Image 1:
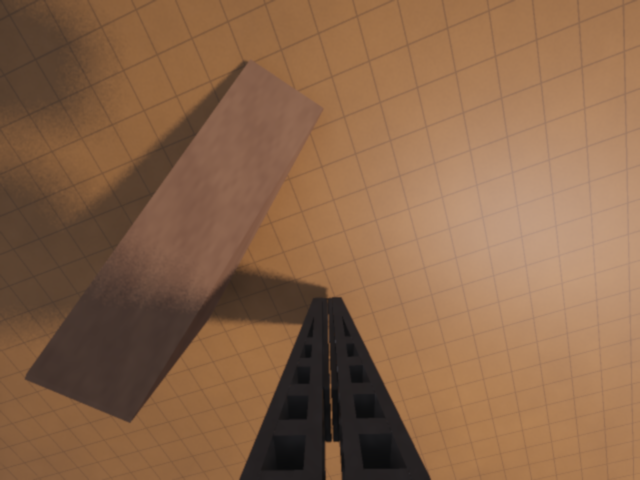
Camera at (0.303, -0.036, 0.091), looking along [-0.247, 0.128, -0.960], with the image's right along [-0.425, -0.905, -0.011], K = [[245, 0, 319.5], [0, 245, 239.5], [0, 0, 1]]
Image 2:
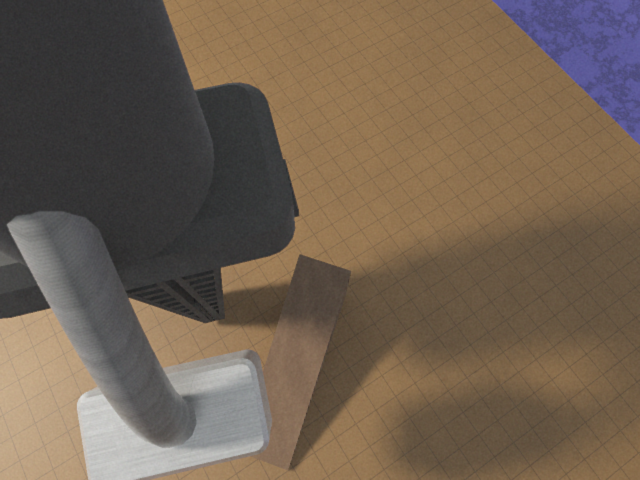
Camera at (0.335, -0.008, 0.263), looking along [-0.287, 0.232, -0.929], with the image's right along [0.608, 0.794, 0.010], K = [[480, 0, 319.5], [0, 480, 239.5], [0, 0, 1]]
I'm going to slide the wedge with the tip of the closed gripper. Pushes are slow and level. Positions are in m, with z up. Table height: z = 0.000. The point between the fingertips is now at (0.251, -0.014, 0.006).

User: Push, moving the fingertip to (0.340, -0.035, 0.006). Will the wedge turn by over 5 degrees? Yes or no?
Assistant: Yes
